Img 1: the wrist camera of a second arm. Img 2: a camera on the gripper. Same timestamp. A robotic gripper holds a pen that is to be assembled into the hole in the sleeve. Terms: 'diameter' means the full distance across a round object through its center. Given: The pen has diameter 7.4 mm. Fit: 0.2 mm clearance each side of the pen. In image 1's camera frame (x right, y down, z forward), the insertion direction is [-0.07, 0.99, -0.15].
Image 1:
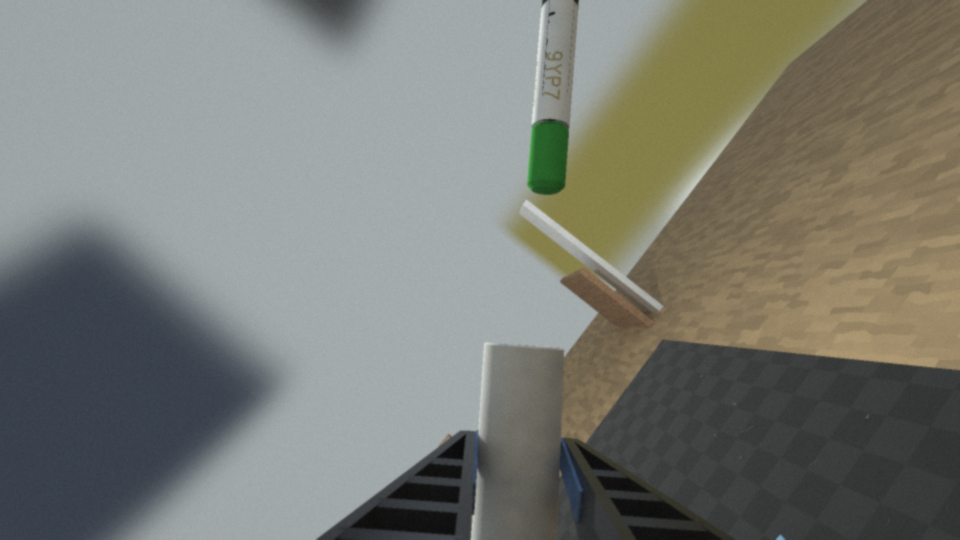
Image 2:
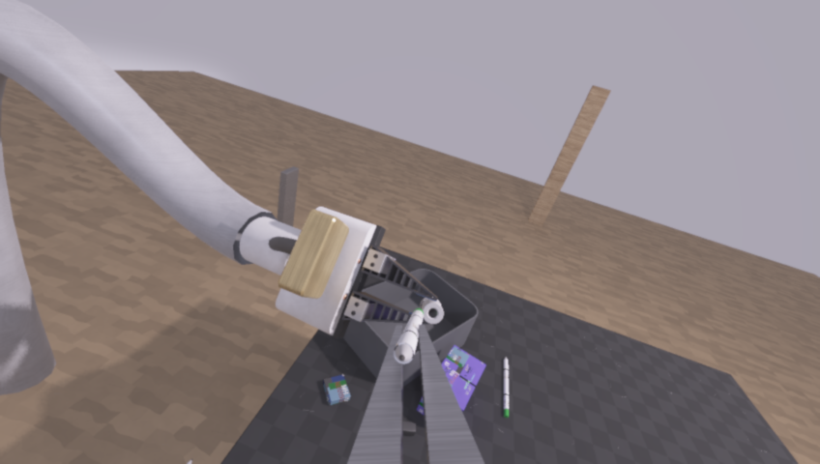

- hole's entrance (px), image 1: (523, 345)
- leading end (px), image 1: (545, 190)
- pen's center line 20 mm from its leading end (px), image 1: (553, 93)
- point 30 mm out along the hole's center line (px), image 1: (531, 208)
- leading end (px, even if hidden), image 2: (418, 313)
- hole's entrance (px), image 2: (432, 313)
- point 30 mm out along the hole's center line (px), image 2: (435, 318)
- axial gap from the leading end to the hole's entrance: 29.9 mm
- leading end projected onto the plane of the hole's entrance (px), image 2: (418, 309)
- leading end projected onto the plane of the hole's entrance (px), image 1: (538, 346)
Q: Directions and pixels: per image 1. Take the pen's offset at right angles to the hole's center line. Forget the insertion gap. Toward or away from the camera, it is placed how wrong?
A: Too much toward the camera
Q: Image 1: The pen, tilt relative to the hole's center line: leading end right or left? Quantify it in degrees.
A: 2 degrees left
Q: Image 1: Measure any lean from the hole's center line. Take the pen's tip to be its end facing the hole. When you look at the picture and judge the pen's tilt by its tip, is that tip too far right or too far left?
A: The tip is too far left.
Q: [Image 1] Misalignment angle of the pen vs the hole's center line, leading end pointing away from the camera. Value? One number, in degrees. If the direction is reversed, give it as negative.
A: 2
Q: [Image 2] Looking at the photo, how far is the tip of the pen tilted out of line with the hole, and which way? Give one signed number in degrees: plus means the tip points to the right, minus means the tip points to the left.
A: 3°
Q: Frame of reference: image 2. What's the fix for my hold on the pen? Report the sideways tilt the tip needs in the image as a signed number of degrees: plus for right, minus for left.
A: -3°
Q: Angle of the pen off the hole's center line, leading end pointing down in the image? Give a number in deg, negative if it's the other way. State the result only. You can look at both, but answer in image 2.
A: 0
